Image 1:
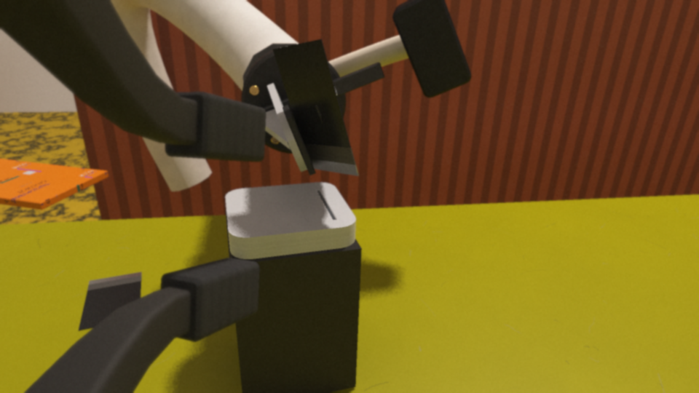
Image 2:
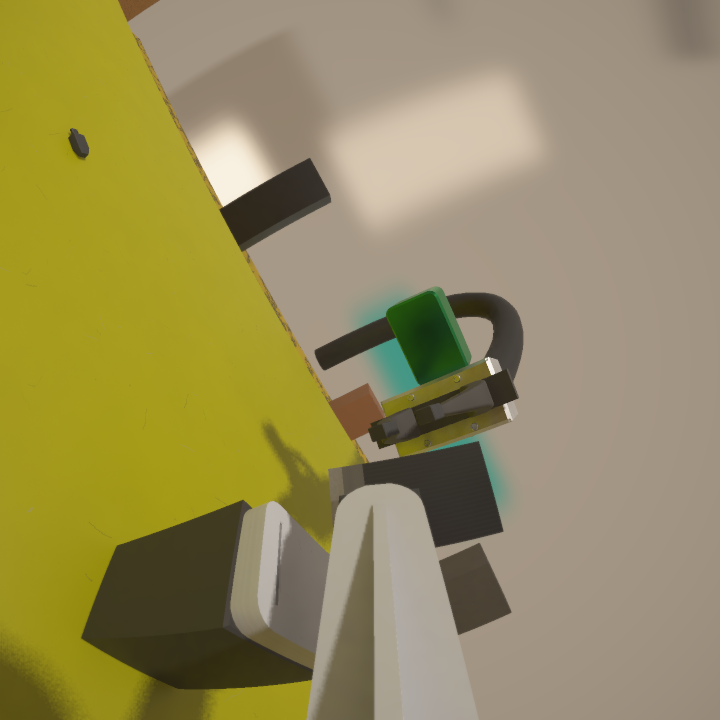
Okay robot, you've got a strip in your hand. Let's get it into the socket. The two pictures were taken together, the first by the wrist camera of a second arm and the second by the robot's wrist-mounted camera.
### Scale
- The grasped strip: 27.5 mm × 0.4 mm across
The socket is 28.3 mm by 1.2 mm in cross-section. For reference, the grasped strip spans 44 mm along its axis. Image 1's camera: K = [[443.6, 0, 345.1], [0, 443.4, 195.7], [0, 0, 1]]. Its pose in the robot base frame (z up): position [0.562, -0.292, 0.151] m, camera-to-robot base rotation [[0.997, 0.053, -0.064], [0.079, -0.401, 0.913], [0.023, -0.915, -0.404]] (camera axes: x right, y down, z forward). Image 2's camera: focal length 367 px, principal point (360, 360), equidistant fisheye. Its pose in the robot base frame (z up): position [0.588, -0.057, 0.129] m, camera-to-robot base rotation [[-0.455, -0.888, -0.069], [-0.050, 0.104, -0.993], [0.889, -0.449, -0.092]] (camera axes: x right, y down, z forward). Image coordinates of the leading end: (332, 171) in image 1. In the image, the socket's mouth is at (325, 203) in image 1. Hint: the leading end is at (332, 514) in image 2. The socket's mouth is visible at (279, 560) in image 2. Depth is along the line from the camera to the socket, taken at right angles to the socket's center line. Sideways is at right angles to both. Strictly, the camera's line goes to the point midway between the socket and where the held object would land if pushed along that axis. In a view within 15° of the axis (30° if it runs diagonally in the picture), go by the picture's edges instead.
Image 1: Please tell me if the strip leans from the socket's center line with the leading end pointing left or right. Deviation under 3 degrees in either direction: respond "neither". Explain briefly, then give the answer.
Leading end at (332, 171)
30 mm back along its center line: (308, 88)
If it were straight, that would be at (333, 85)
The difference has a component of 25.4 px left
At about 3.05 px/mm, that's 25.4 / 3.05 = 8.3 mm
Its tail end leans asin(8.3 / 30) = 16° that way, so its leading end points right
Final answer: Right
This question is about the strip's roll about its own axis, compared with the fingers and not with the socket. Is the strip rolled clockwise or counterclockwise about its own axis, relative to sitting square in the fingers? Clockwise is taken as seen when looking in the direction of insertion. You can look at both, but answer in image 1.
Counterclockwise
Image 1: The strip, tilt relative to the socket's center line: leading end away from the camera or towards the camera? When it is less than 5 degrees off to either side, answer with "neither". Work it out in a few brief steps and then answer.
If it were straight, the strip would be seen about 69° from end-on
It's seen about 71° from end-on
Its tail end leans 71 - 69 = 2° away from the camera, so its leading end points towards the camera
Final answer: neither
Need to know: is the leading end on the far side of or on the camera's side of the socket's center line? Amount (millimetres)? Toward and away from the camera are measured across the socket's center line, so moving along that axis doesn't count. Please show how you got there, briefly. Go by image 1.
Image 1: leading end at (332, 171), socket at (325, 203)
Image 2: leading end at (332, 514), socket at (279, 560)
Let g be the gap along the axis, d the offset away from image 1's camera, and s the offset to the right in image 1
s ≈ 2.5 mm
In image 1 it looks 11.4 mm out along the axis: 0.91 g + 0.42 d = 11.4
In image 2 it looks 17.9 mm out along the axis: 0.87 g - 0.4 d - 0.28 s = 17.9
Solving: g = 17.0 mm, d = -9.6 mm
Final answer: 9.6 mm to the camera's side
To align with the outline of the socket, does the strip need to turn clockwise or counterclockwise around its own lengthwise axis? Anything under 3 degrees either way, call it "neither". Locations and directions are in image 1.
Clockwise
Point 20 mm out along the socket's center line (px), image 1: (326, 154)
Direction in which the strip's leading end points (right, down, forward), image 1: [0.26, 0.89, 0.38]
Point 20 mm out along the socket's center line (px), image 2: (344, 538)
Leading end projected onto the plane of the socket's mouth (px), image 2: (280, 533)
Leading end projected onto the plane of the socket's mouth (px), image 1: (332, 214)
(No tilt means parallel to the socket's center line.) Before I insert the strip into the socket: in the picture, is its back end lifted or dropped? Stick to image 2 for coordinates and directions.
Dropped
